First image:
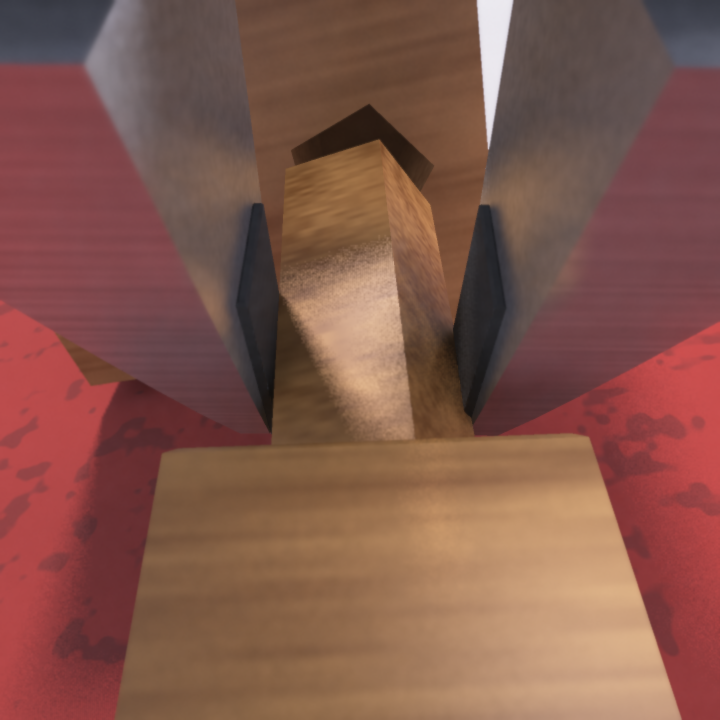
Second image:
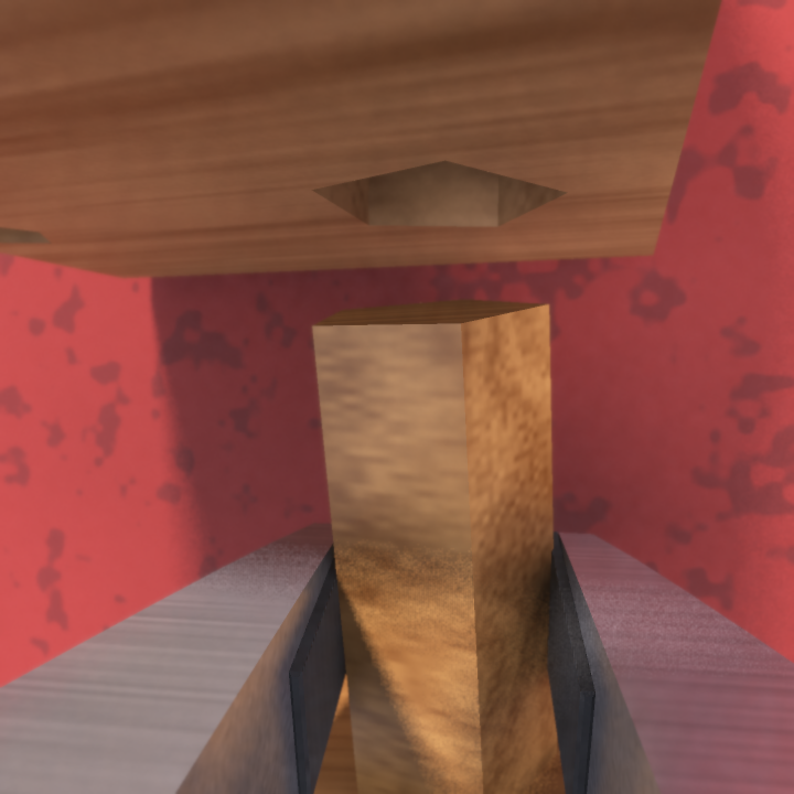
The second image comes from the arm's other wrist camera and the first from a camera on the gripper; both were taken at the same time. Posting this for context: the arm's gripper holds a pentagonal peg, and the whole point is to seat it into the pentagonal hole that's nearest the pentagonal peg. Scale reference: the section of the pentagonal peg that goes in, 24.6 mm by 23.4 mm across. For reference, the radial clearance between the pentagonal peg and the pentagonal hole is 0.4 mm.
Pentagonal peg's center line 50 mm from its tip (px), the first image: (370, 480)
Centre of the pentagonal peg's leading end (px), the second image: (425, 311)
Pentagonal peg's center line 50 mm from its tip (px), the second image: (449, 717)
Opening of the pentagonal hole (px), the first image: (360, 180)
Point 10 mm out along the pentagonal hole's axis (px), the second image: (436, 296)
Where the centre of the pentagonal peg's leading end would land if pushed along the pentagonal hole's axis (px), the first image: (354, 178)
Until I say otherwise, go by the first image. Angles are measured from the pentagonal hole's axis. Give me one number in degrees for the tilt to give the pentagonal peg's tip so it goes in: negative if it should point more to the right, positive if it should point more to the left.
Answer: -3.9°
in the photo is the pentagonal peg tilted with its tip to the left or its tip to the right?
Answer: left
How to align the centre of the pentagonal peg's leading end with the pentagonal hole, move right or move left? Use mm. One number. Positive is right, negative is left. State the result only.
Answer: 1
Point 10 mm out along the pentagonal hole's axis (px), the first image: (359, 204)
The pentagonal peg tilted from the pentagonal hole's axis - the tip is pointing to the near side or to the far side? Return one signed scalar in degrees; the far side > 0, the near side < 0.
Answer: -11.6
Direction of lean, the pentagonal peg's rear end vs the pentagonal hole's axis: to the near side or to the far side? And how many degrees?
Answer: Far side, 11.6°
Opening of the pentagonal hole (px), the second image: (437, 202)
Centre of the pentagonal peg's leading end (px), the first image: (352, 207)
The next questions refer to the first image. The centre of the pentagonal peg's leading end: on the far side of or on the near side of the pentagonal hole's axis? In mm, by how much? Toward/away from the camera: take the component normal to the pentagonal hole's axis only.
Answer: 0 mm
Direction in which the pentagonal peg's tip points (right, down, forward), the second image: [-0.07, -0.97, -0.22]
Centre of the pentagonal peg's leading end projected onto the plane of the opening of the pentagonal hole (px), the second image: (426, 201)
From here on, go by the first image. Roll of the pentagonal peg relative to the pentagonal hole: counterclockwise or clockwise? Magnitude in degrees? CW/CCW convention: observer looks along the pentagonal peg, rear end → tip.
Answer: Clockwise, 12.0°
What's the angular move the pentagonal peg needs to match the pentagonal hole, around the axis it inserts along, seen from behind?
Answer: 12.0 degrees counterclockwise
